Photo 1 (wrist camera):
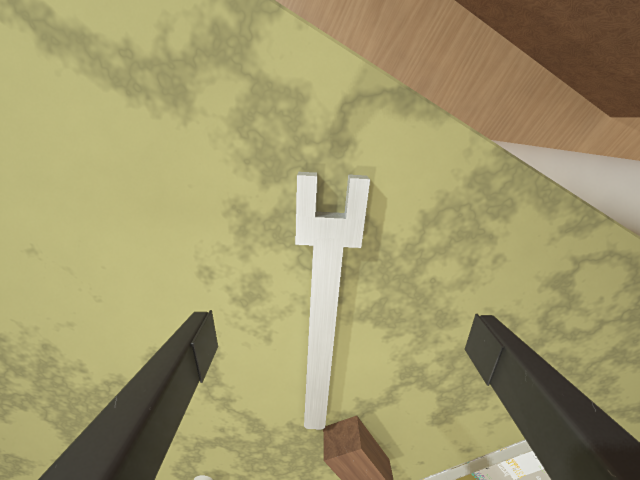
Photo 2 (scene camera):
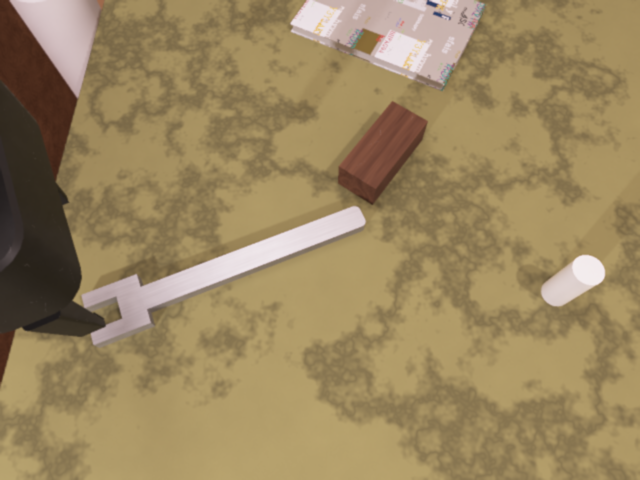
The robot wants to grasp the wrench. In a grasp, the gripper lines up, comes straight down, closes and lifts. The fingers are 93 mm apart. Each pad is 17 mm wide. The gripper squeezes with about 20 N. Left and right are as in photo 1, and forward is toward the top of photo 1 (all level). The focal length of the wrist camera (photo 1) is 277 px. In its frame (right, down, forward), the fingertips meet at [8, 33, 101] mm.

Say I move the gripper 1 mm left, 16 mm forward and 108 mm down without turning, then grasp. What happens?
It swings in the fingers, since they grip too far from its center of mass.
